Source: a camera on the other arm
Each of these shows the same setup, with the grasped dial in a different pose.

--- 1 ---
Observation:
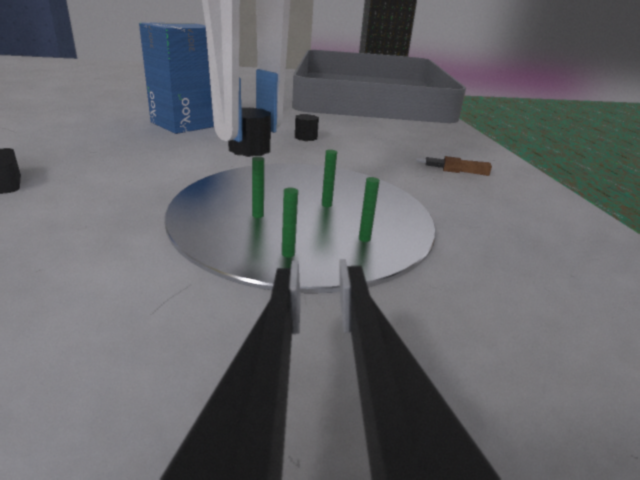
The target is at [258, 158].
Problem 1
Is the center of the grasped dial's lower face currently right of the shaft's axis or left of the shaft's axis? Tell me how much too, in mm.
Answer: left, 4 mm
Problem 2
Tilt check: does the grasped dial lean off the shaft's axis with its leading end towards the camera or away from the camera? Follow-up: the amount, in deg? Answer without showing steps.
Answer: 0°
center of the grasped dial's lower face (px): [249, 149]
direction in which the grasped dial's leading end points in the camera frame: [-0.06, 0.87, 0.49]

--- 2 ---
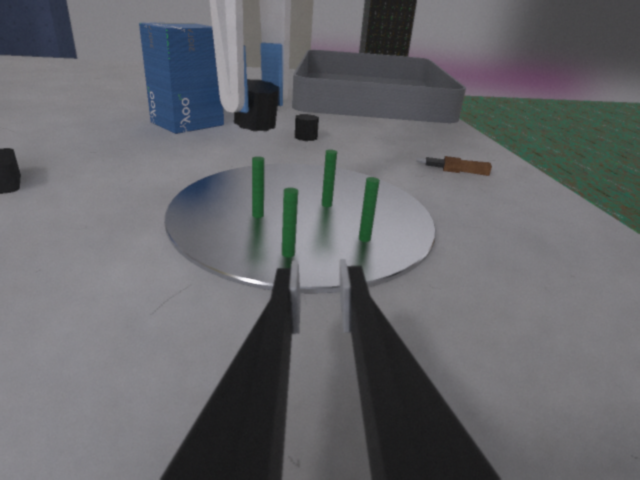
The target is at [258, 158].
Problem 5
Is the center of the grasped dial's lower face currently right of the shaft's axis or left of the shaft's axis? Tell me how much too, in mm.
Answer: left, 2 mm
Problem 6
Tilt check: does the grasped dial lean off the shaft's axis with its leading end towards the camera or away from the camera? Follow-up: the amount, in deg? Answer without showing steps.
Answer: away, 6°
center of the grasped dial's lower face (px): [255, 123]
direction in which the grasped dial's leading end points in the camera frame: [-0.15, 0.81, 0.57]

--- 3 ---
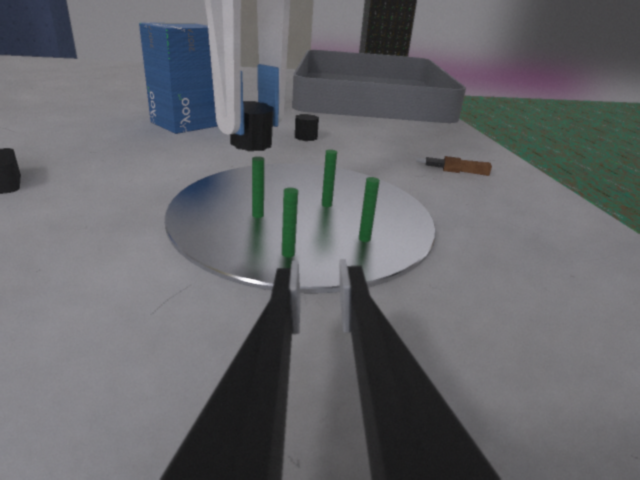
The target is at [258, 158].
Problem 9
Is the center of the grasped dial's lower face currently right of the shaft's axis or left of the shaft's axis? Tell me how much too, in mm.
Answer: left, 3 mm
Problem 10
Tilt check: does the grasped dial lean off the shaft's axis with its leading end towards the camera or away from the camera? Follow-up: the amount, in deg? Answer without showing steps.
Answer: away, 4°
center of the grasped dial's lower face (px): [251, 143]
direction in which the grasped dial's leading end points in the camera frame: [-0.10, 0.84, 0.54]

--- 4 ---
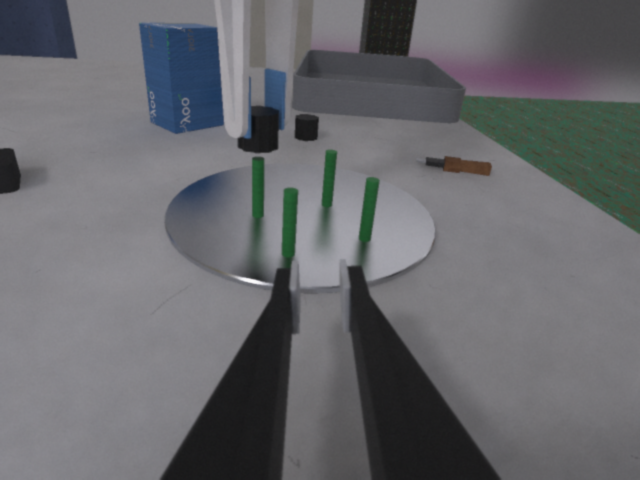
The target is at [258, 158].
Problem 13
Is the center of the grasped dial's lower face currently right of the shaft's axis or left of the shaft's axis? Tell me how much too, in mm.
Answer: 0 mm
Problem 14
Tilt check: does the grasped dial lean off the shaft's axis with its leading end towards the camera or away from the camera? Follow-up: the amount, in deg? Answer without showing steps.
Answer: 0°
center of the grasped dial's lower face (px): [258, 146]
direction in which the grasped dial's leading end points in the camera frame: [-0.06, 0.87, 0.49]

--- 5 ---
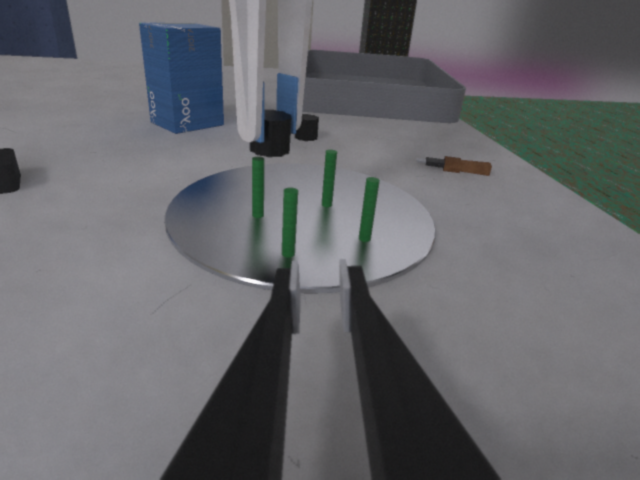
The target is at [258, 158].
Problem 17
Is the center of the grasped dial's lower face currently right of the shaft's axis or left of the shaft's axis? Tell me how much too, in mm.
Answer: right, 6 mm
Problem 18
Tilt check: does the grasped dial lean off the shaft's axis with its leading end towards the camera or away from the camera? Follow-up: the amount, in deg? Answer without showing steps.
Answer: away, 1°
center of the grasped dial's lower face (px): [269, 150]
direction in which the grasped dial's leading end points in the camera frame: [-0.09, 0.86, 0.50]

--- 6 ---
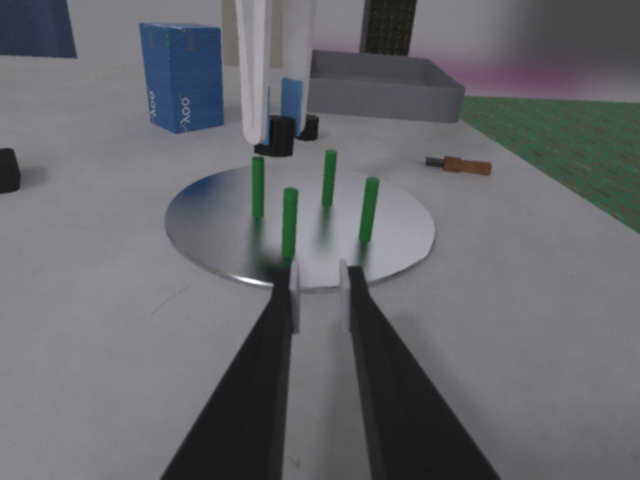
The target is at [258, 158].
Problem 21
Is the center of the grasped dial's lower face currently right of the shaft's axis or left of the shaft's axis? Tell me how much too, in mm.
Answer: right, 8 mm
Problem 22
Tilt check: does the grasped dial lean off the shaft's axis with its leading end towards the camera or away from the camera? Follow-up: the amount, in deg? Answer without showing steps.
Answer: towards, 7°
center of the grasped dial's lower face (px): [273, 153]
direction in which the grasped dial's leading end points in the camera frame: [-0.09, 0.92, 0.38]

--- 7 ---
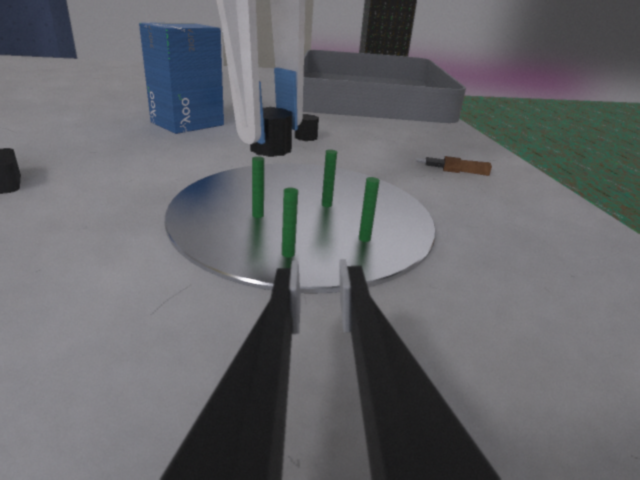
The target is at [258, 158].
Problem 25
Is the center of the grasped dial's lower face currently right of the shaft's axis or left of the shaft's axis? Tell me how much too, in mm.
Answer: right, 6 mm
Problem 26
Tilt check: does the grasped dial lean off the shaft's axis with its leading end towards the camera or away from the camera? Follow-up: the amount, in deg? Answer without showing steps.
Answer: away, 2°
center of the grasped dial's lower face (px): [271, 149]
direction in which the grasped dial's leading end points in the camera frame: [-0.05, 0.85, 0.52]

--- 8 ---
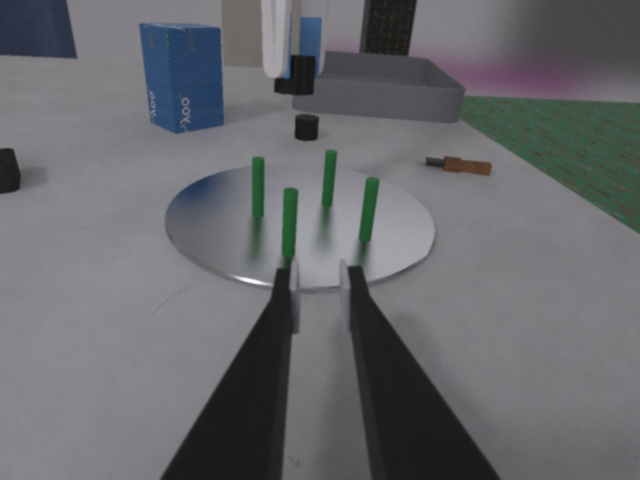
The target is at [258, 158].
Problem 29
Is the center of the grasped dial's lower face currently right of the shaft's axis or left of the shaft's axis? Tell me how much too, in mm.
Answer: right, 17 mm
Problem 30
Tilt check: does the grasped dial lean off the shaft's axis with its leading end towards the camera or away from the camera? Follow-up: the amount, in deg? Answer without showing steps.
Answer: towards, 5°
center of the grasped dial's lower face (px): [293, 92]
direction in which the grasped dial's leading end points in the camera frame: [-0.06, 0.91, 0.41]
